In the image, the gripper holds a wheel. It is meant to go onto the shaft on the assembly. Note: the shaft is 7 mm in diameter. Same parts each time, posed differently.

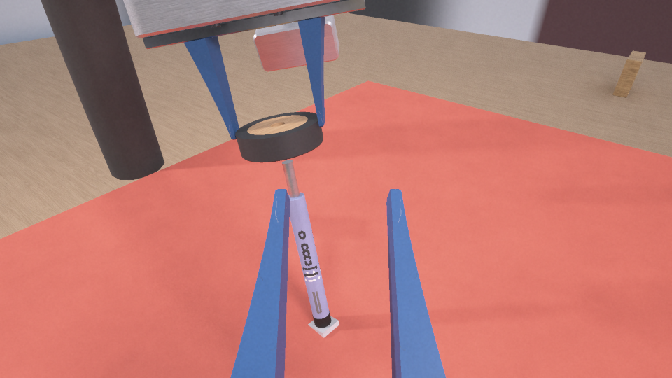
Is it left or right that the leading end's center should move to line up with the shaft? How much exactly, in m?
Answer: 0.0006 m right

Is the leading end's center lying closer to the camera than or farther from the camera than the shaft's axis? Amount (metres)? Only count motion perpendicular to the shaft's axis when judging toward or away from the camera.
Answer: 0.0053 m closer

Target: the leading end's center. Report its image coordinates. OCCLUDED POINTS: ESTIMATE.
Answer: [282, 146]

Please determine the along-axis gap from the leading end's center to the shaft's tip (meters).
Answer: 0.0118

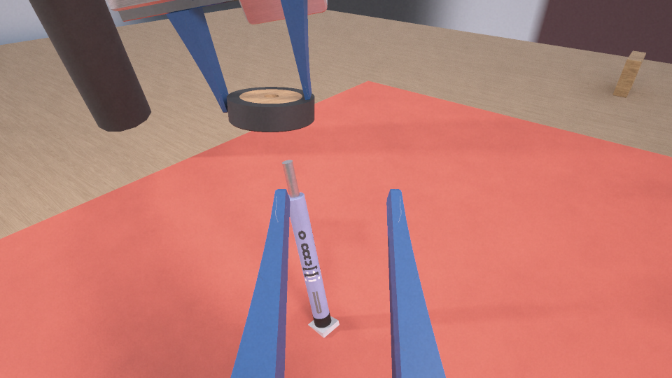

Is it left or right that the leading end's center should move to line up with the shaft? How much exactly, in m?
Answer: 0.0033 m right

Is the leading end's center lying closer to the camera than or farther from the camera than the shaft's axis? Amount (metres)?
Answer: 0.0020 m closer

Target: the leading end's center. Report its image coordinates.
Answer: [272, 119]

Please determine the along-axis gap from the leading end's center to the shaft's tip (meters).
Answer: 0.0289

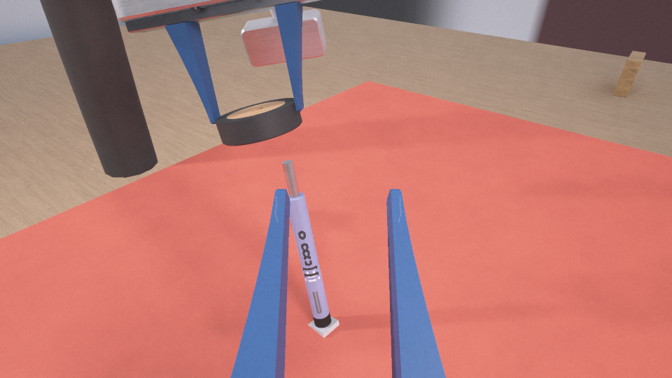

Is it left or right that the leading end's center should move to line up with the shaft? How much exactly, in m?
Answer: 0.0107 m right

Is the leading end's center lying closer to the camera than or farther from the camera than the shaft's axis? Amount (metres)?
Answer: 0.0043 m farther

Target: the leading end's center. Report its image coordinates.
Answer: [262, 131]

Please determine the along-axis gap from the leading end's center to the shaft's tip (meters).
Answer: 0.0213

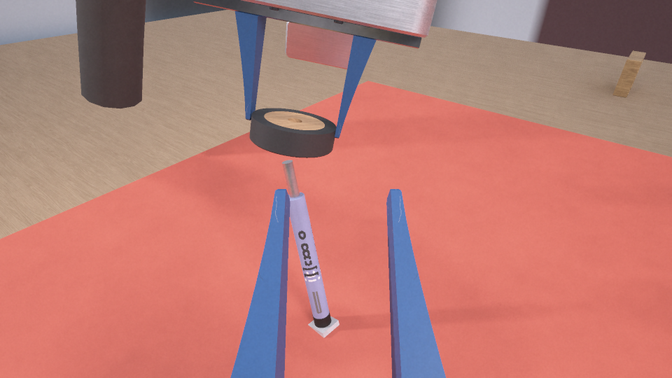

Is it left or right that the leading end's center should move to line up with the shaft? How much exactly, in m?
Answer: 0.0053 m left

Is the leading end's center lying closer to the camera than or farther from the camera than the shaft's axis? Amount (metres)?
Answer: 0.0053 m closer

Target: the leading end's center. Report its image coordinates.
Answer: [291, 142]

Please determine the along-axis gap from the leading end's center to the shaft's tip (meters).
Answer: 0.0132

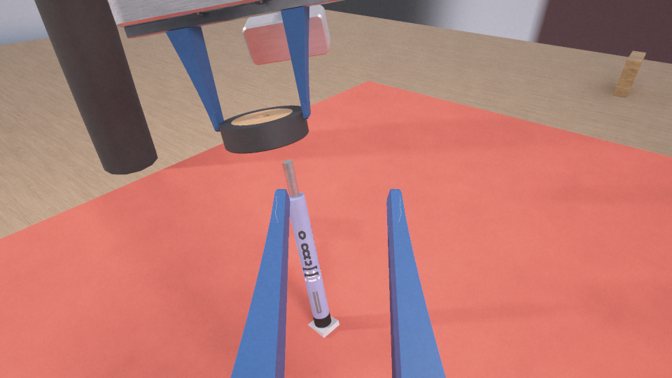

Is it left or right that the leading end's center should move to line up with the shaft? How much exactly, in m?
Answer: 0.0088 m right

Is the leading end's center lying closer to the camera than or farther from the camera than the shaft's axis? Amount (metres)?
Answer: 0.0057 m closer

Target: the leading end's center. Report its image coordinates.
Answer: [267, 139]

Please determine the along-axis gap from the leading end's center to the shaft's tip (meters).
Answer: 0.0183

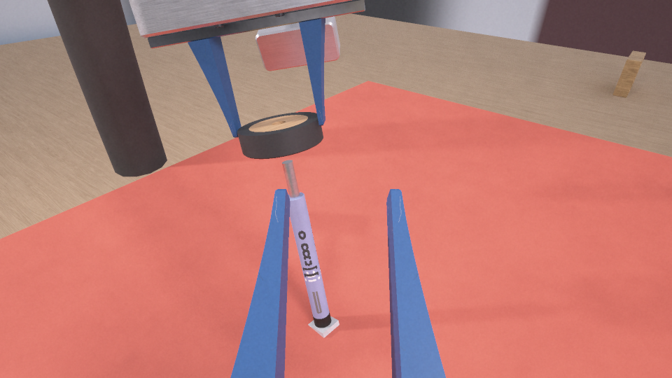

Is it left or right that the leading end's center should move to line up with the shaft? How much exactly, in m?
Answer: 0.0000 m

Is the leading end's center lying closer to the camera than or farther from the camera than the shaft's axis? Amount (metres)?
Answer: 0.0000 m

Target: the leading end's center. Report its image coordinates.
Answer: [283, 145]

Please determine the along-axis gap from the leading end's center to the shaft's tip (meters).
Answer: 0.0113

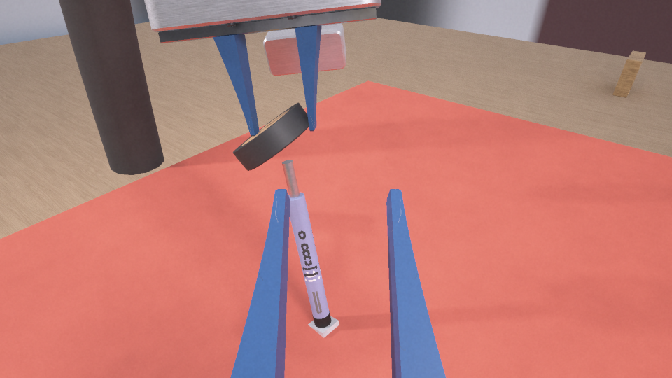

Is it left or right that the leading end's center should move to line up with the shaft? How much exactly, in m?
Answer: 0.0023 m right

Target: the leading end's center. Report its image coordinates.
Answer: [280, 145]

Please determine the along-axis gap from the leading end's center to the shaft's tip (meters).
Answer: 0.0113

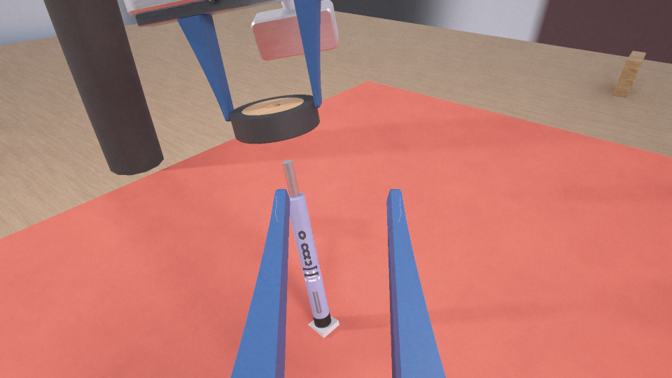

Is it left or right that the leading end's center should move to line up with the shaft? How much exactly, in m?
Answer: 0.0011 m right

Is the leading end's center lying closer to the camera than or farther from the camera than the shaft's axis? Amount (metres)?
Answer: 0.0067 m closer

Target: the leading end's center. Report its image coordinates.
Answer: [278, 129]

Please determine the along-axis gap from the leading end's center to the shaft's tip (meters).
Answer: 0.0235
